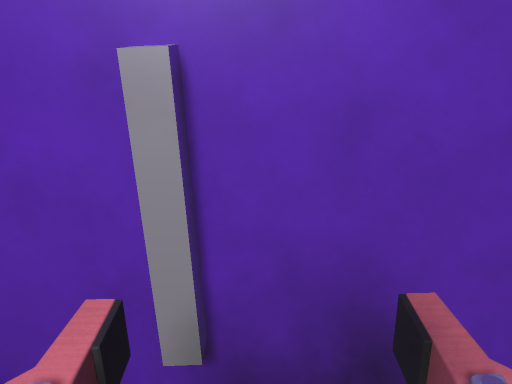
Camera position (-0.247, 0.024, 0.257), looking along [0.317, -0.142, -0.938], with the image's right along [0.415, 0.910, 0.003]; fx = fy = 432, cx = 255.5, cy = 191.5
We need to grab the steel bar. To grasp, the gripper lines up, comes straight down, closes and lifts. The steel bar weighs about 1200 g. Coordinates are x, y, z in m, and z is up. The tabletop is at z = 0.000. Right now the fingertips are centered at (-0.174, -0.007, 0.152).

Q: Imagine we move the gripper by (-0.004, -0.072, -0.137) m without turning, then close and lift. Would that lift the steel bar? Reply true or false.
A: true

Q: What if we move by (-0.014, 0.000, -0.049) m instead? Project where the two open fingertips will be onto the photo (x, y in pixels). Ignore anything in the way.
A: (143, 218) and (344, 214)

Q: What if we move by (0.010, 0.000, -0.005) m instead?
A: (148, 340) and (399, 336)

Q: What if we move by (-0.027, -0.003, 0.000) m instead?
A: (68, 258) and (353, 252)

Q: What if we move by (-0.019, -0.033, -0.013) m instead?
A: (17, 292) and (262, 287)

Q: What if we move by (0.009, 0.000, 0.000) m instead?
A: (142, 350) and (404, 345)
